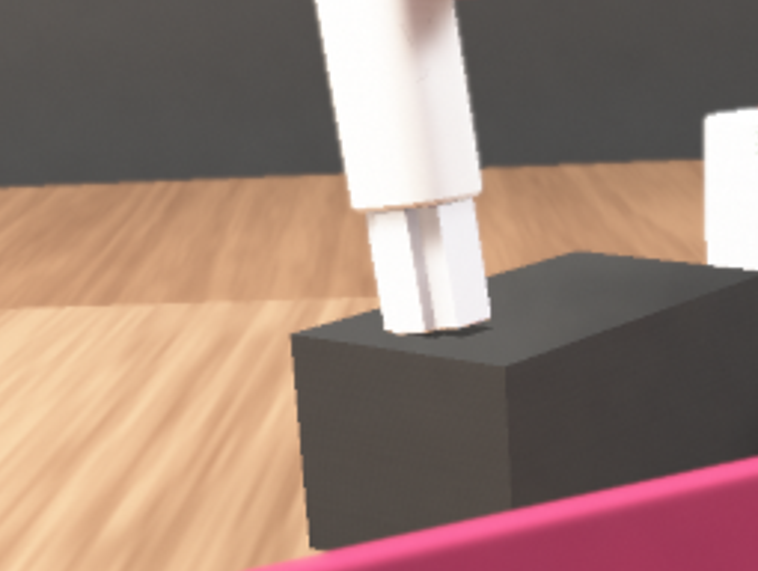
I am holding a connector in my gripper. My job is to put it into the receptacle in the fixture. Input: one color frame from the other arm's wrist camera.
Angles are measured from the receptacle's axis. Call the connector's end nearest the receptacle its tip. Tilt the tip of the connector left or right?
Left
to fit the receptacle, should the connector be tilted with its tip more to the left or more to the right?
left
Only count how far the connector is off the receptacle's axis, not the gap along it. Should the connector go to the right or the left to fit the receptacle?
It should go to the right.
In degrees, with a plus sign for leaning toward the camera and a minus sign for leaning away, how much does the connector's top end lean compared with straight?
-5°
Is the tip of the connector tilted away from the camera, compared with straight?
No
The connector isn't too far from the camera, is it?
No, it isn't.
